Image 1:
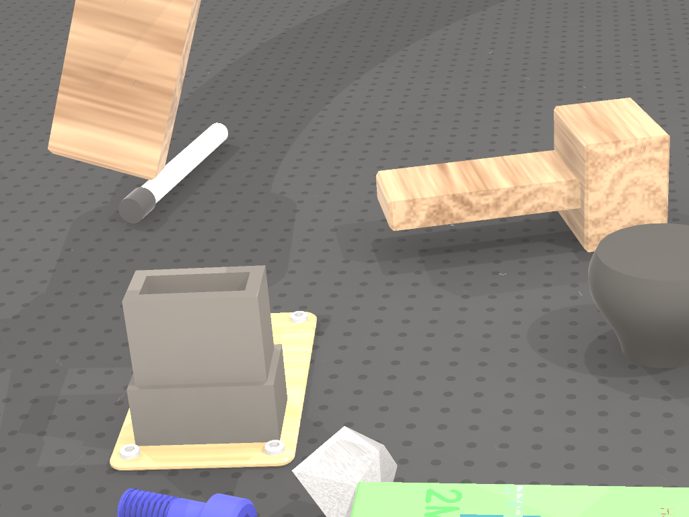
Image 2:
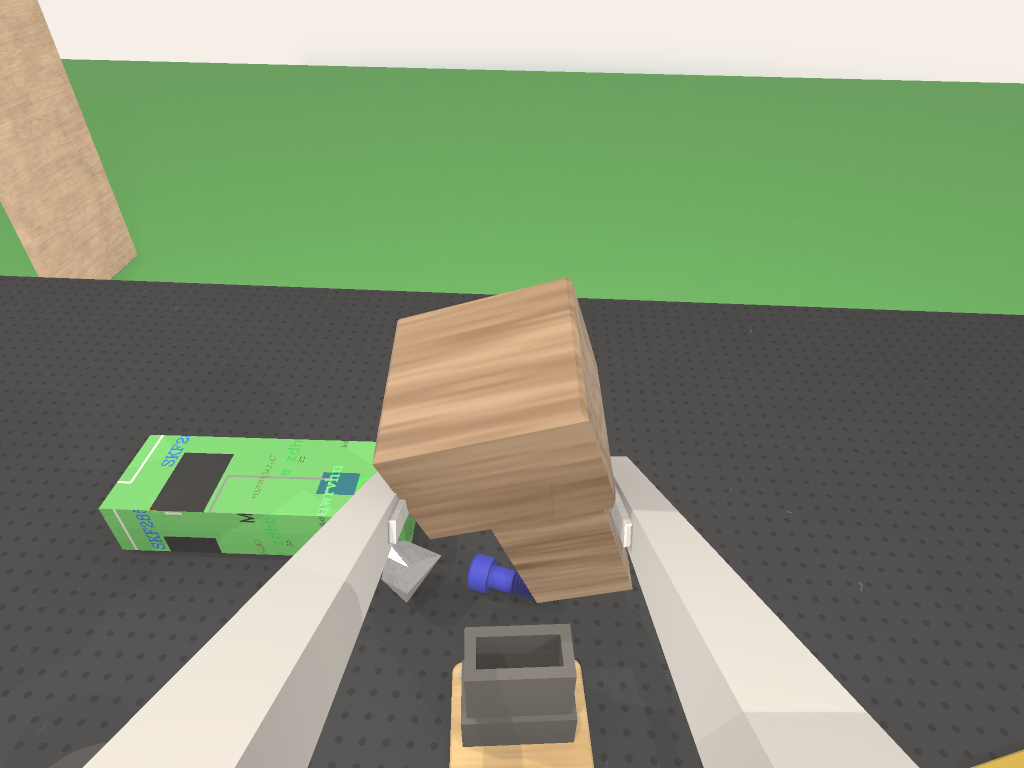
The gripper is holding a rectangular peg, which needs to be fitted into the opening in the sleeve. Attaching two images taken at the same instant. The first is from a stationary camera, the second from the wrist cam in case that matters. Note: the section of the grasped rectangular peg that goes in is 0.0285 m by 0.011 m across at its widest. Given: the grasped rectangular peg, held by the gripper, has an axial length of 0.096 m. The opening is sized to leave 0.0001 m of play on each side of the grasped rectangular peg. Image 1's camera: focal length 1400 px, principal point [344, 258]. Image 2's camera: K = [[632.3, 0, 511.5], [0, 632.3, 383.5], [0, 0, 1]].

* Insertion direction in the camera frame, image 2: [-0.01, 0.78, 0.62]
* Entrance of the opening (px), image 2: [519, 651]
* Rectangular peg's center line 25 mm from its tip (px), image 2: [563, 539]
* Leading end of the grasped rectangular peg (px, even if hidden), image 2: [583, 580]
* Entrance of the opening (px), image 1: [195, 283]
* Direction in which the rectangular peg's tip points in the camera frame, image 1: [-0.25, 0.91, 0.32]
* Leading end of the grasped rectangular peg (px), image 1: [106, 162]

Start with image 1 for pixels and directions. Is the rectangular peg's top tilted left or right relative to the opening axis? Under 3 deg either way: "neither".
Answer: Right
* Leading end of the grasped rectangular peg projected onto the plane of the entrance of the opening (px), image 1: [125, 288]
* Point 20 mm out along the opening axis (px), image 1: [186, 215]
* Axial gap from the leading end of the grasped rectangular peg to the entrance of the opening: 36.5 mm
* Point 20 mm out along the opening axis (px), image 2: [520, 618]
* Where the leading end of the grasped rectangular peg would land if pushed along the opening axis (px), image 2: [574, 644]
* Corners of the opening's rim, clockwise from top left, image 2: [475, 637], [560, 634], [563, 666], [475, 669]
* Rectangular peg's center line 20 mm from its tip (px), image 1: [120, 89]

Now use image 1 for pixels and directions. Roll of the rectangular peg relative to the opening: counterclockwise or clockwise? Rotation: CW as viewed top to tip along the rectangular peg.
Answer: Clockwise

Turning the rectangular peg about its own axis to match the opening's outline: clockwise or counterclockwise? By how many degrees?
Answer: 3 deg counterclockwise

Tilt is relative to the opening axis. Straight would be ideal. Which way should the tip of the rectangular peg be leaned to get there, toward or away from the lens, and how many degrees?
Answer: Away from the lens, 2°

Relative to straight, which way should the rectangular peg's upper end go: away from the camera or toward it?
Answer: Its upper end should go toward the camera.

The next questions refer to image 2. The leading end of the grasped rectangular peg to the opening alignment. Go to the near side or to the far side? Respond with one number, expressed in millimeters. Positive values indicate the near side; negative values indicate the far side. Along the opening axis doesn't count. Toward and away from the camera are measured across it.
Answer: 4.8

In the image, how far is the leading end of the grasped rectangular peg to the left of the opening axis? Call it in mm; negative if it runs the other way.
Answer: -18.2

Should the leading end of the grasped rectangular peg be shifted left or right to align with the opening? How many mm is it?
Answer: 18.2 mm left
